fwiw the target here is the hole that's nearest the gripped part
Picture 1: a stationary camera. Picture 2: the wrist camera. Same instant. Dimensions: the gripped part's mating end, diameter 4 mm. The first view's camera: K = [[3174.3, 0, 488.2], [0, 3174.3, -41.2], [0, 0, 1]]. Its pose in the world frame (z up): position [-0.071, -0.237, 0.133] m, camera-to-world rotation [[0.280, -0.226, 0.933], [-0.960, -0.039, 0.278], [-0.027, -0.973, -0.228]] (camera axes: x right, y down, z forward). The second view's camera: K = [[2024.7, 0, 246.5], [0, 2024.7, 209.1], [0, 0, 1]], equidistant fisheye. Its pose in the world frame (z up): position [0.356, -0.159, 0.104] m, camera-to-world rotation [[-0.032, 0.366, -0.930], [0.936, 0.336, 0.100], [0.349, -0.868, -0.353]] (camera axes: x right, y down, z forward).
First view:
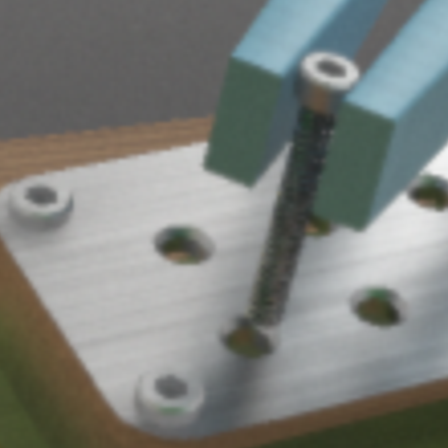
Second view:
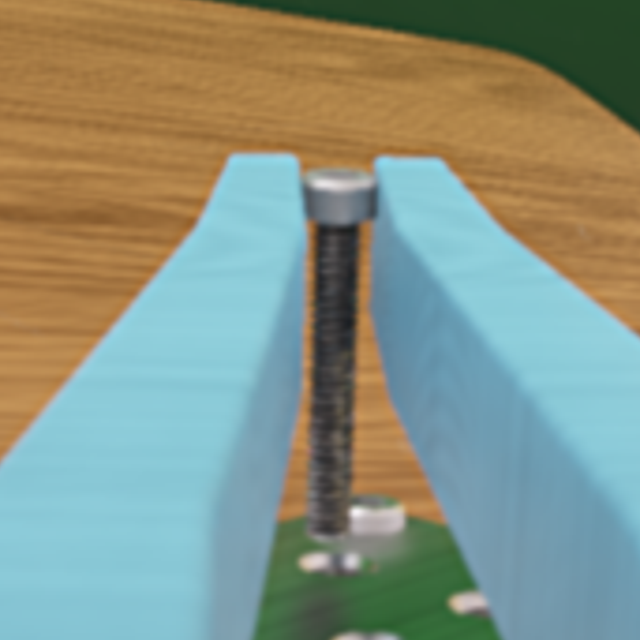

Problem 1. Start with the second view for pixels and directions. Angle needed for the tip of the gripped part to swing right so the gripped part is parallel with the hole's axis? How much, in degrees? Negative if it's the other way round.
-1

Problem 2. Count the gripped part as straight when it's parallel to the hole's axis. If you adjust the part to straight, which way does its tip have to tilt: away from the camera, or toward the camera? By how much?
Toward the camera, 6 degrees

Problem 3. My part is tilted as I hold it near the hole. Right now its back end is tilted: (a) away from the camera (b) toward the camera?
b

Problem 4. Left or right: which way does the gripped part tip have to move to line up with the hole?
right

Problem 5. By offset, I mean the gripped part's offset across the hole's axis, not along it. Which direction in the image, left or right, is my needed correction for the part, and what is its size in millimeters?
Right, 1.0 mm

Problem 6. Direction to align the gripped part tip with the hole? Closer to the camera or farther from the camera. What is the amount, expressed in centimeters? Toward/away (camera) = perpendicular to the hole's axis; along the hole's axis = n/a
farther, 0.03 cm

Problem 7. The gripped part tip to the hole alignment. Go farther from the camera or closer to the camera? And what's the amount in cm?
farther, 0.03 cm
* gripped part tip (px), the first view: [263, 318]
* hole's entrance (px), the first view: [249, 336]
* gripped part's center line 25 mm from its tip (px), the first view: [319, 111]
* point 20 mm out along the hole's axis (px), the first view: [279, 181]
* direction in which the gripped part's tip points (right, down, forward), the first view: [-0.25, 0.86, 0.45]
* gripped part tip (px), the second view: [327, 533]
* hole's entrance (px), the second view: [338, 564]
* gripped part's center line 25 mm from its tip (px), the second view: [337, 236]
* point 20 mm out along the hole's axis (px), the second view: [352, 326]
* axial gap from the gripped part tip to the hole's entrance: 0.27 cm
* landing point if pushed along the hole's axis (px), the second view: [326, 564]
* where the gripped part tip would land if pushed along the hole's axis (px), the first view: [259, 338]

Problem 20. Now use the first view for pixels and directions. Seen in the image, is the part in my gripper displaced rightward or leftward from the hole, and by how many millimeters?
Rightward, 1.0 mm

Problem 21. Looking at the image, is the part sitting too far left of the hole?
No
